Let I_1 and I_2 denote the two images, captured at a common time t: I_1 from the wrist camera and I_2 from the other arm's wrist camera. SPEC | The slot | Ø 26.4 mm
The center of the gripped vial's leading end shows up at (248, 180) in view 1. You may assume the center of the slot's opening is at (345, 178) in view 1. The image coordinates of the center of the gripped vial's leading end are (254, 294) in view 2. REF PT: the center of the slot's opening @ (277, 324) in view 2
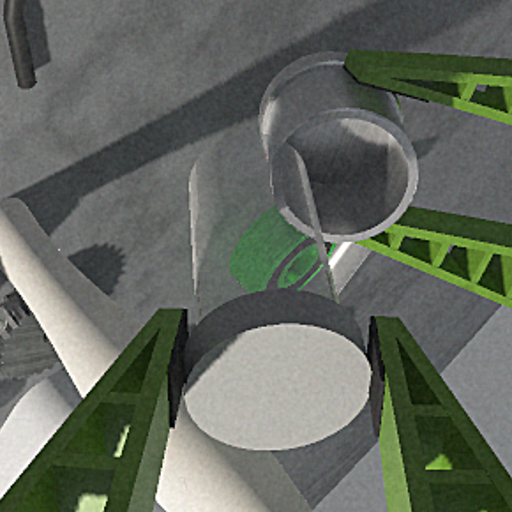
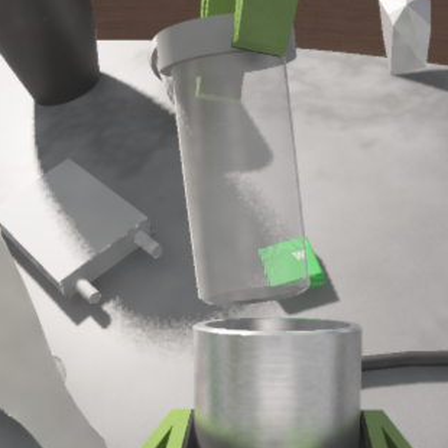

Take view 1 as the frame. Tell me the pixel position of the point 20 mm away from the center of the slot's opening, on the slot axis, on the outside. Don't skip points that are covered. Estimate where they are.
(357, 226)
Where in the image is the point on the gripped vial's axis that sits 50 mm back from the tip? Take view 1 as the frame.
(275, 365)
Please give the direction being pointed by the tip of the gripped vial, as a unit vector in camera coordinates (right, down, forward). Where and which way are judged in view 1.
[-0.10, -0.65, 0.75]
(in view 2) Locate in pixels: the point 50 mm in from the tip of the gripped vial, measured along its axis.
(227, 55)
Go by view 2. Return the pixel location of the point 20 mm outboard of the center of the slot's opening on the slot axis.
(278, 213)
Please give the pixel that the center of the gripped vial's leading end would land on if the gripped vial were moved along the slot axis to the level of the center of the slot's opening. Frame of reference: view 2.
(254, 315)
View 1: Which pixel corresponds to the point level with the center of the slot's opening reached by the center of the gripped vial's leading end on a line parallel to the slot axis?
(247, 171)
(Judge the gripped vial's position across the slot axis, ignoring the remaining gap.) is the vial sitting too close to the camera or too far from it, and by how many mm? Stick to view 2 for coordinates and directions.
too far from the camera, 19.3 mm
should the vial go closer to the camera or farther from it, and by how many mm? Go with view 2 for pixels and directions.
closer to the camera, 19.3 mm
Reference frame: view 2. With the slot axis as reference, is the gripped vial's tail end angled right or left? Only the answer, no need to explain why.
Left
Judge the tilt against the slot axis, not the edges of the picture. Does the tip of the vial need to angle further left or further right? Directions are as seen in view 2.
Further left
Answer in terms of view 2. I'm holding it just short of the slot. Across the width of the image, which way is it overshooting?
To the left.
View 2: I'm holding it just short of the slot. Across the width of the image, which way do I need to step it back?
To the right.
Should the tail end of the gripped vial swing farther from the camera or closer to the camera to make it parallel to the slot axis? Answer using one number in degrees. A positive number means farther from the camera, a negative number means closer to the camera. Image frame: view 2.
+6
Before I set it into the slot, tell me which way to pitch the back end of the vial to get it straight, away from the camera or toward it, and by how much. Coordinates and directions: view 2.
Away from the camera by 6°
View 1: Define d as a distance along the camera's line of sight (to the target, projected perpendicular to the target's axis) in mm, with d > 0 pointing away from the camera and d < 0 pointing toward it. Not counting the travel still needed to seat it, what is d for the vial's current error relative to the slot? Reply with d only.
-4.8
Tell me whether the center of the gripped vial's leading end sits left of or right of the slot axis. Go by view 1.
Left
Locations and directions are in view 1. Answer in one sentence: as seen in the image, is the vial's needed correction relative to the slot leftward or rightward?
Its needed correction is rightward.
